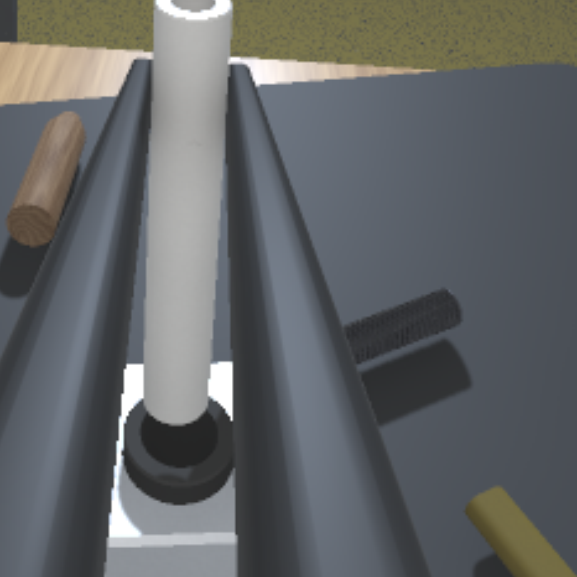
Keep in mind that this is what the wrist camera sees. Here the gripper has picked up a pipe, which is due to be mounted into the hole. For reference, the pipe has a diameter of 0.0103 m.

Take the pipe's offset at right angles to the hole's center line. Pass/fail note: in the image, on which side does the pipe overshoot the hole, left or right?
Left
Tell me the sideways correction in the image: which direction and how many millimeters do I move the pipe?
Right, 0.9 mm
